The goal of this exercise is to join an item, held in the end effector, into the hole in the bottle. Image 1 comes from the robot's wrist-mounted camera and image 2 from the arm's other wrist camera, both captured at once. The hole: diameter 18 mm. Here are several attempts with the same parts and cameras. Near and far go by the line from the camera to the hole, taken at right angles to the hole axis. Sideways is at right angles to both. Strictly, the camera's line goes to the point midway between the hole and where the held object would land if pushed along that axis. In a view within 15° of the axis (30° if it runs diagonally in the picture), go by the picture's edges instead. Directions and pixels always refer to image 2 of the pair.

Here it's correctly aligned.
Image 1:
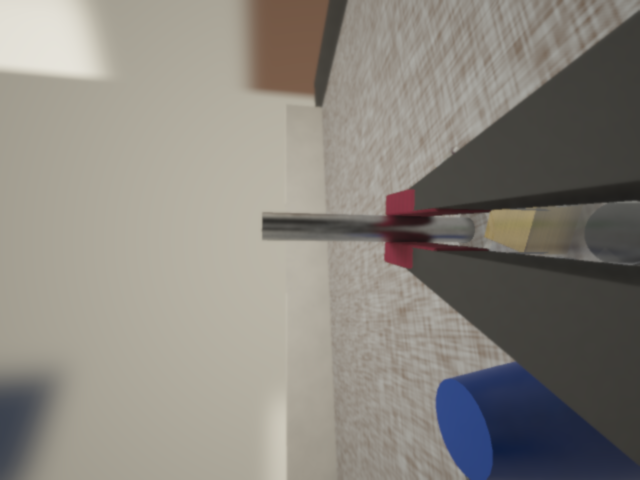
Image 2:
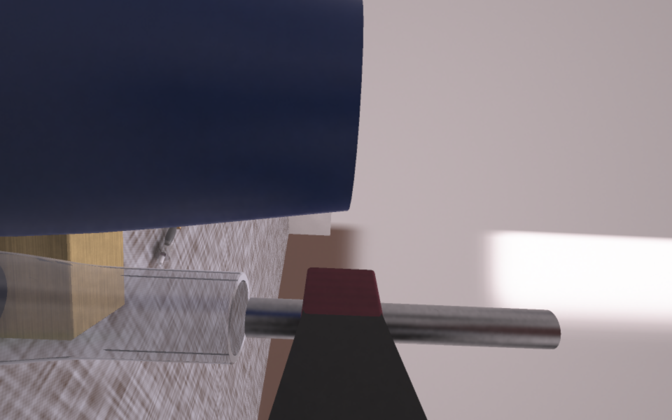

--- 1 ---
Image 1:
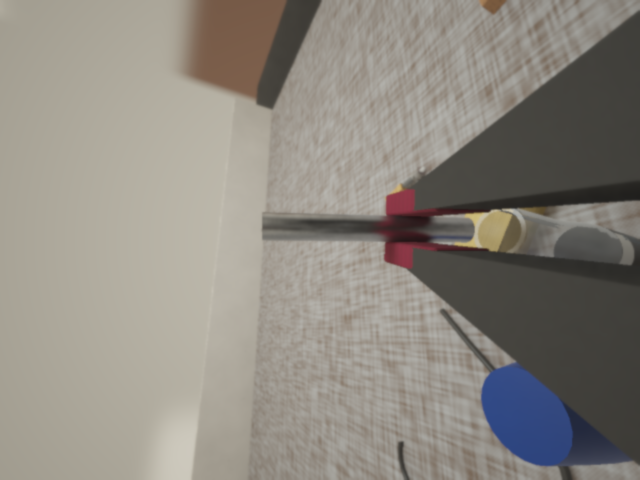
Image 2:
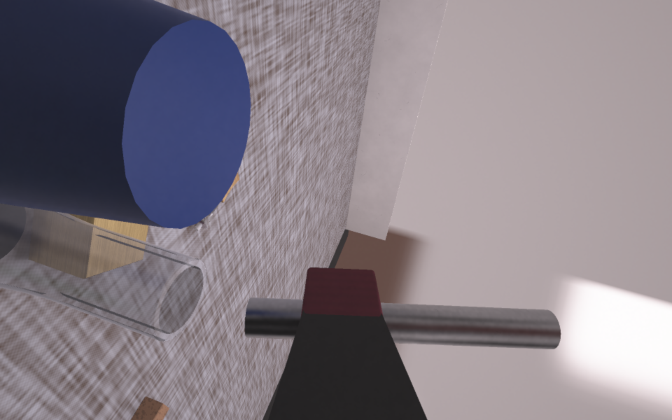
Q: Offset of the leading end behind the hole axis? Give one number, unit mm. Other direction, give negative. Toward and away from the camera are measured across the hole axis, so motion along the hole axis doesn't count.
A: -1.7
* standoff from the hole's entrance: 19.1 mm
